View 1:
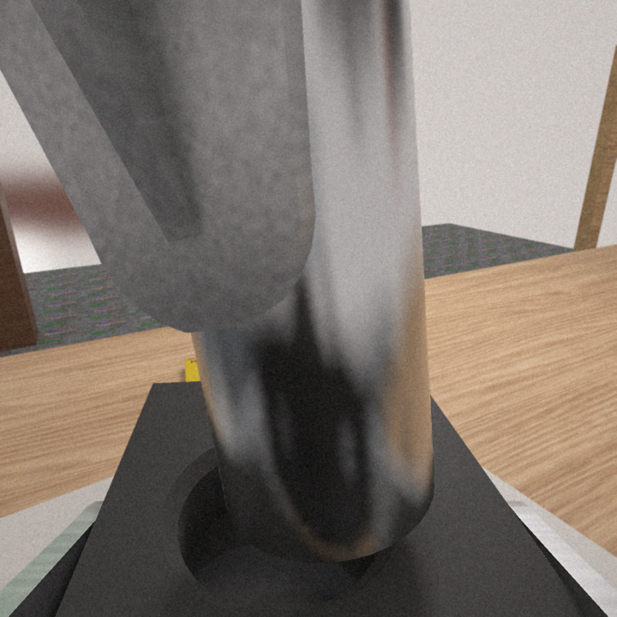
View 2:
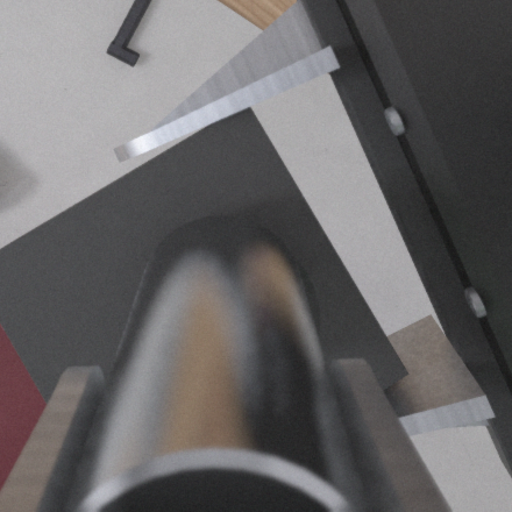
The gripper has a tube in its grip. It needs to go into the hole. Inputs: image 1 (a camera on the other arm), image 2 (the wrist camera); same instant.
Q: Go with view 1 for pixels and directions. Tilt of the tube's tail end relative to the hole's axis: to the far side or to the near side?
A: far side
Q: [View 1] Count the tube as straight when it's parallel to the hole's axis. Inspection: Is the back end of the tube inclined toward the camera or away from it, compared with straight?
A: The back end is inclined 5° away from the camera.
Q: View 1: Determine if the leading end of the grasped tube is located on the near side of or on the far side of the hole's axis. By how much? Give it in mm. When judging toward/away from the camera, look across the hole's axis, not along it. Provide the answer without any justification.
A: 1 mm to the near side
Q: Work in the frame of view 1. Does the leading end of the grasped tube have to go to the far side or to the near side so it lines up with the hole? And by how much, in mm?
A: 1 mm to the far side
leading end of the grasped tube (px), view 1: [328, 477]
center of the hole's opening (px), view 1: [281, 499]
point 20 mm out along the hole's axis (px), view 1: [280, 373]
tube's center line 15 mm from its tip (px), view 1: [315, 374]
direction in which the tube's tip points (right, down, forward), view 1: [0.12, 0.96, 0.27]
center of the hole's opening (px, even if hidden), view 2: [228, 321]
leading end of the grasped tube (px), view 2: [221, 293]
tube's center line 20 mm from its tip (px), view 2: [220, 360]
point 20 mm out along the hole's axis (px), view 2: [232, 368]
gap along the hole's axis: 5 mm
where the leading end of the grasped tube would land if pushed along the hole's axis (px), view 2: [221, 284]
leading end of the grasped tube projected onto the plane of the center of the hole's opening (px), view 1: [327, 508]
